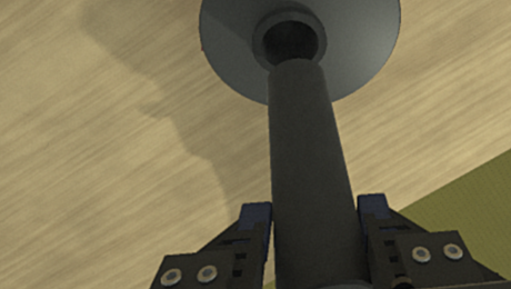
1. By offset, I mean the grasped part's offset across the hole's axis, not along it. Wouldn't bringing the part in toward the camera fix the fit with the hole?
Yes
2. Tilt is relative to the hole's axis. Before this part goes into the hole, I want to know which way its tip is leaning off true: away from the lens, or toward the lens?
Toward the lens
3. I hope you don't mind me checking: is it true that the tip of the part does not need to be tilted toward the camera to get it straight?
Yes
